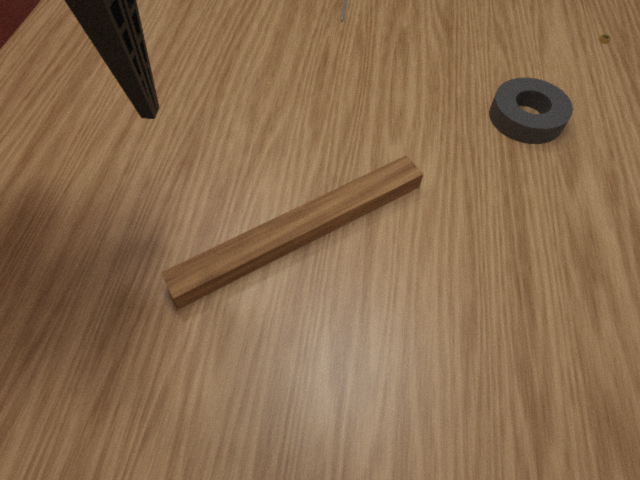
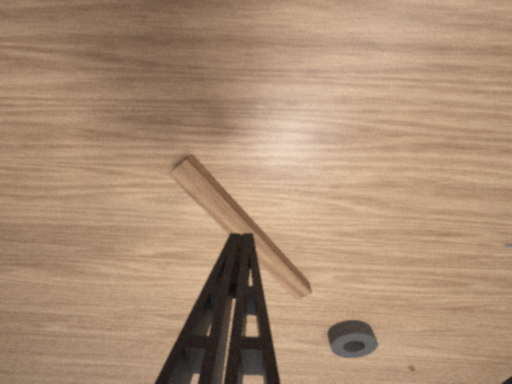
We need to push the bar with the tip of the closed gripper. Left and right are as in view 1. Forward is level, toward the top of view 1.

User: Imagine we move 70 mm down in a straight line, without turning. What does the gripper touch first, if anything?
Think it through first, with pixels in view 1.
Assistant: Path of the gripper's tip: (150, 112) to (180, 186)
Height above the table: 114 mm to 44 mm
Nothing is in the way.
Answer: Nothing
